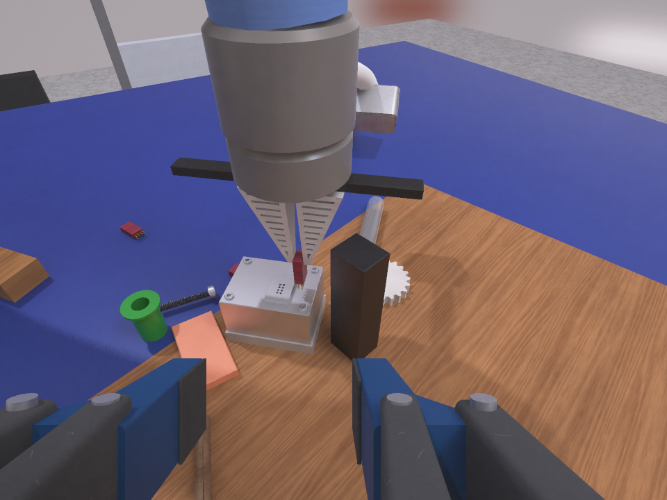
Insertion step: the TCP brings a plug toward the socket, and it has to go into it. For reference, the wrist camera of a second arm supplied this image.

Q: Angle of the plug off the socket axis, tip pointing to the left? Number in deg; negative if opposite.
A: 0
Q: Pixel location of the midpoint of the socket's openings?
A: [280, 288]
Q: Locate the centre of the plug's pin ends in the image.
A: [301, 284]
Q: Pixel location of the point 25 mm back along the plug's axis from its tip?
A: [299, 257]
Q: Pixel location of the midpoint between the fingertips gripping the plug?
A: [299, 261]
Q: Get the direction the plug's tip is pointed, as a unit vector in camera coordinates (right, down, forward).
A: [0.01, 0.75, 0.67]
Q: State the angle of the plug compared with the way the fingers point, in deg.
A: 0°
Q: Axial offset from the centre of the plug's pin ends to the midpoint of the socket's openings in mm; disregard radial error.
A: 4 mm
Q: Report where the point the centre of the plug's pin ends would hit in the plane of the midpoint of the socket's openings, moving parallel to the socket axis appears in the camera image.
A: [301, 288]
